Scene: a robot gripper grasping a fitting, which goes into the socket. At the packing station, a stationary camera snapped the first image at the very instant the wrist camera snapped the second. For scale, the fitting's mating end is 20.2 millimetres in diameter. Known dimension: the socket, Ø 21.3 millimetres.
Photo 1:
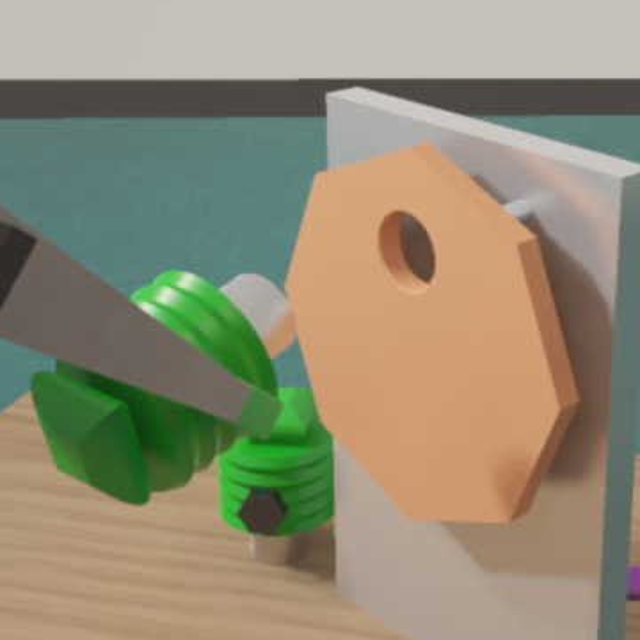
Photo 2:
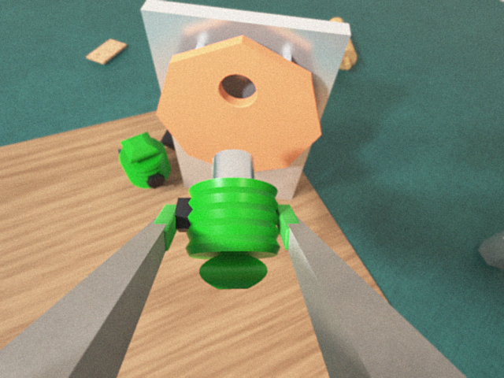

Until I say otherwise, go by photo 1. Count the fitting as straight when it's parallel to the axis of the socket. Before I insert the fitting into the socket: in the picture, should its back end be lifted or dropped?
Lifted

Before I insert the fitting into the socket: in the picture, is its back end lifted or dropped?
Dropped

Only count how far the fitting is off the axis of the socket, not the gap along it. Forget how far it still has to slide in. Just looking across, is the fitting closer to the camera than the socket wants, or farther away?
closer

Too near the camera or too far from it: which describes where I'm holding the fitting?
Too near the camera.

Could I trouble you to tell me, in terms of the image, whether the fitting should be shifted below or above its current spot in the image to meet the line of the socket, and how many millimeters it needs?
Above, 2.8 mm

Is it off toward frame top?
No
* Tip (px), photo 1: [266, 309]
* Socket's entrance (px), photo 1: [406, 252]
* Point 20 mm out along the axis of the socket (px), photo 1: [346, 271]
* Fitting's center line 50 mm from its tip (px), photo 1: [101, 430]
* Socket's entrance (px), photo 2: [237, 91]
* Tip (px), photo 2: [233, 158]
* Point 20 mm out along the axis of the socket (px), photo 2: [232, 115]
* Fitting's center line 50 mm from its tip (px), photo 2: [233, 265]
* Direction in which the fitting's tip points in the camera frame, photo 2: [-0.02, -0.94, 0.33]
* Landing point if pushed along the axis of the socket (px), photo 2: [245, 94]
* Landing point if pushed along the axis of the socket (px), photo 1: [417, 260]
